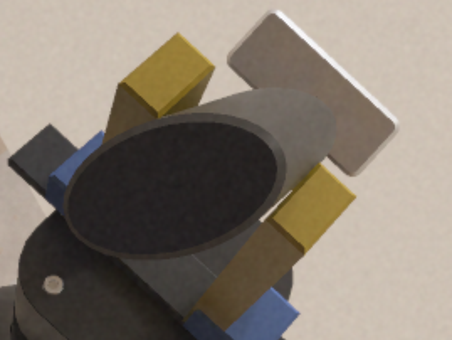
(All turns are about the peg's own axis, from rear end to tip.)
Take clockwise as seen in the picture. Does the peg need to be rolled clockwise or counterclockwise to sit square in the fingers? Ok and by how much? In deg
counterclockwise, 31°

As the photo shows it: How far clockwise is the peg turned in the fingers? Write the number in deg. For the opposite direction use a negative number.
31

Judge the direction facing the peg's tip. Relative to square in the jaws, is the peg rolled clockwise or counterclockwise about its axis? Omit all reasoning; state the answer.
clockwise

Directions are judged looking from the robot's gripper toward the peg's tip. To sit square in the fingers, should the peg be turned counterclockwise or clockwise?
clockwise
